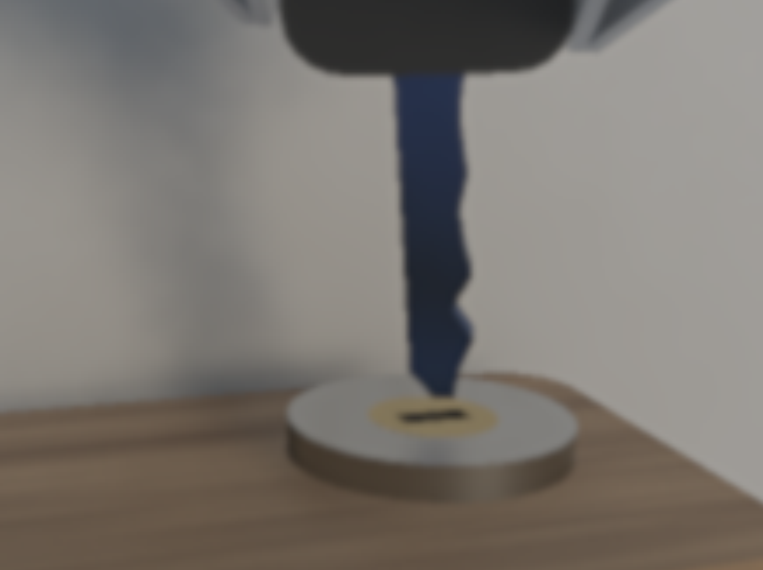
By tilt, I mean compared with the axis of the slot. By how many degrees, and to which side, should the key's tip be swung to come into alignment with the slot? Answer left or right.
4.6 degrees, left
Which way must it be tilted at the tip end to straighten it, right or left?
left
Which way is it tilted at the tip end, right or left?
right
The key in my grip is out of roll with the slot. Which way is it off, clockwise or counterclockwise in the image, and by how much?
Clockwise, by 24.7°.
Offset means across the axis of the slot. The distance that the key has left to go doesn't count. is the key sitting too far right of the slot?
yes
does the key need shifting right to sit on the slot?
no
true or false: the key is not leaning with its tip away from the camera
false
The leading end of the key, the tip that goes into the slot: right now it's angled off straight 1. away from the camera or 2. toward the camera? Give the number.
1
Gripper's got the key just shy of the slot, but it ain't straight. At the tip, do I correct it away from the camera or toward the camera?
Toward
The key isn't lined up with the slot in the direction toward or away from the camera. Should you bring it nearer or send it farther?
Farther
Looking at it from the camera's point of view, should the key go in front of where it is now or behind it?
behind
